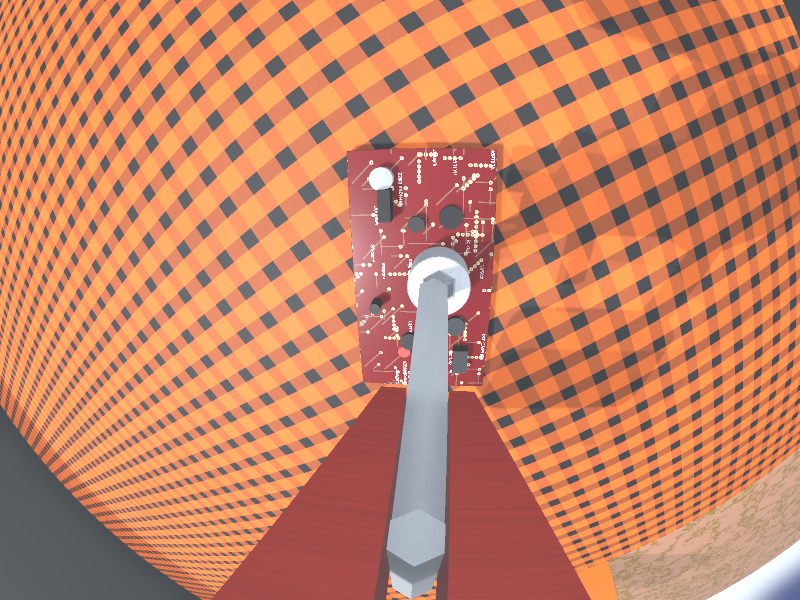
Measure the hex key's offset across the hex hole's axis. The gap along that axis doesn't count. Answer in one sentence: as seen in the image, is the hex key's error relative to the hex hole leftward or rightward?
Its error is leftward.

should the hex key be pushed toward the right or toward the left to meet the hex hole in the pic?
toward the right

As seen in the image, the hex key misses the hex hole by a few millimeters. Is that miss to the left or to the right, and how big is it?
To the left, 1.7 mm

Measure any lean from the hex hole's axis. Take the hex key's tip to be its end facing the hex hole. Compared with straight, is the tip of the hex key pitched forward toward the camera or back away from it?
The tip is pitched forward toward the camera.

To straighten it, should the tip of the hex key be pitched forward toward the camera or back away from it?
The tip should be pitched back away from the camera.

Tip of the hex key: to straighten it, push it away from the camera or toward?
Away
